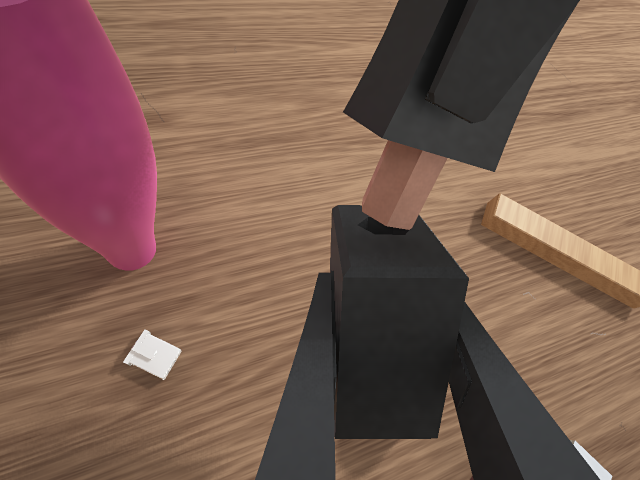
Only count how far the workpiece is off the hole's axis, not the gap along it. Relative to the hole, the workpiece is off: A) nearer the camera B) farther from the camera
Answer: A

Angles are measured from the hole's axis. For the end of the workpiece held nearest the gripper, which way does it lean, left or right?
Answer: right

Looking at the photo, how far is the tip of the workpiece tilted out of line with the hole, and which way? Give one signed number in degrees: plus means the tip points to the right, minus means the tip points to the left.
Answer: -19°

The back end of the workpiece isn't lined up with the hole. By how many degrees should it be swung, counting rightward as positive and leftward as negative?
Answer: -19°
